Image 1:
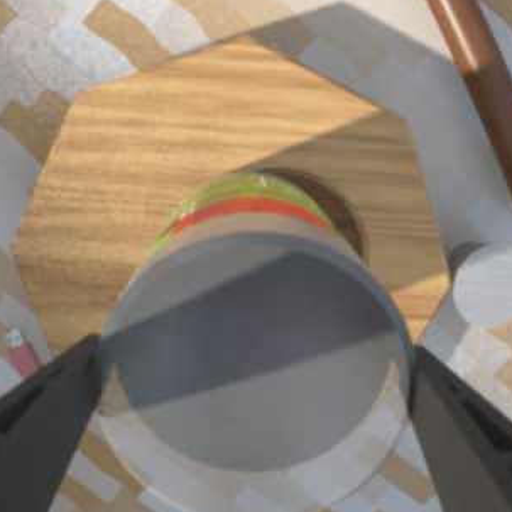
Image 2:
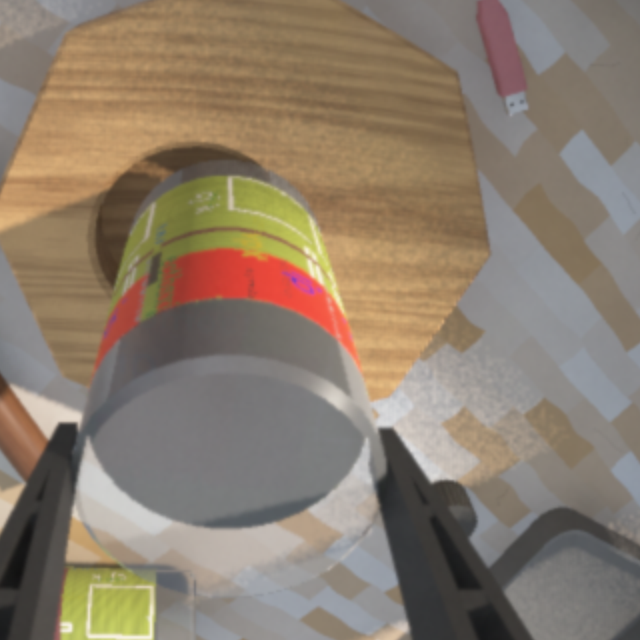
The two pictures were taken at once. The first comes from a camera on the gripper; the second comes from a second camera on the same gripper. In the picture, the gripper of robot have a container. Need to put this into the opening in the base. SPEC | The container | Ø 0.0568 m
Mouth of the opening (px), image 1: [277, 260]
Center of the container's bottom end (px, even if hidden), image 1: [248, 256]
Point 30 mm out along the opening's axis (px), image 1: [279, 286]
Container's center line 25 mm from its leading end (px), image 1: [249, 274]
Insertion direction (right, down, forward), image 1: [0.04, -0.14, 0.99]
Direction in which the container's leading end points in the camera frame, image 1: [0.01, -0.11, 0.99]
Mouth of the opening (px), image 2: [191, 242]
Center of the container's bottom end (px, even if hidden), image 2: [225, 249]
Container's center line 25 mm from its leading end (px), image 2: [225, 285]
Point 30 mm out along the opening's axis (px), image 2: [192, 283]
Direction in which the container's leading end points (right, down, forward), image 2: [0.02, -0.58, 0.81]
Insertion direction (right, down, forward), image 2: [-0.01, -0.56, 0.83]
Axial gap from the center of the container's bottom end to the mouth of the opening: 1.4 mm
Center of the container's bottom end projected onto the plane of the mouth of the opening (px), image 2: [224, 247]
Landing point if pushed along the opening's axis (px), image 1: [248, 255]

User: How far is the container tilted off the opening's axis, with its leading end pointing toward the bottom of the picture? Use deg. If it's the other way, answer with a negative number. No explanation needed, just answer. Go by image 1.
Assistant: 2

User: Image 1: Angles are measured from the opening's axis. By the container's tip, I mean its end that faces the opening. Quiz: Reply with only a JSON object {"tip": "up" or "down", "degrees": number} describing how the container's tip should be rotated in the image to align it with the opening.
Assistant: {"tip": "up", "degrees": 2}

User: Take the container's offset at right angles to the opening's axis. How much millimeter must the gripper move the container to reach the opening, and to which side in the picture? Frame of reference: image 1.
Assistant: 9.8 mm to the right

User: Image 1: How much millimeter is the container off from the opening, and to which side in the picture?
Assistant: 9.8 mm to the left

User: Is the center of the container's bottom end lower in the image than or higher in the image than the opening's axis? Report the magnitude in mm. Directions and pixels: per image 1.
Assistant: 1.6 mm higher

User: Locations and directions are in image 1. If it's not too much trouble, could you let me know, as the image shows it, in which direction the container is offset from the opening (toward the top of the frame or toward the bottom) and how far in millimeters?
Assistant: Toward the top of the frame, 1.6 mm

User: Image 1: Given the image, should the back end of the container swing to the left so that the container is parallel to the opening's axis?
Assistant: Yes

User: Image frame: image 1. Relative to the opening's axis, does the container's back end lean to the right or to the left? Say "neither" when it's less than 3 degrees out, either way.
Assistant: neither

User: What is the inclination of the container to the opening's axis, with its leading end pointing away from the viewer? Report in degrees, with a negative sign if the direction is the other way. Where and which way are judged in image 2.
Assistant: -1
